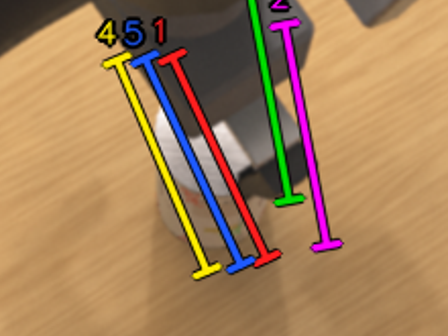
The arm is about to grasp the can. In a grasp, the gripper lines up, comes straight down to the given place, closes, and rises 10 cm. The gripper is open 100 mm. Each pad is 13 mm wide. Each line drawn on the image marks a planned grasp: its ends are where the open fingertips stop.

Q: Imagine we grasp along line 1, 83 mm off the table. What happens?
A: It's held firmly, and lifts cleanly.
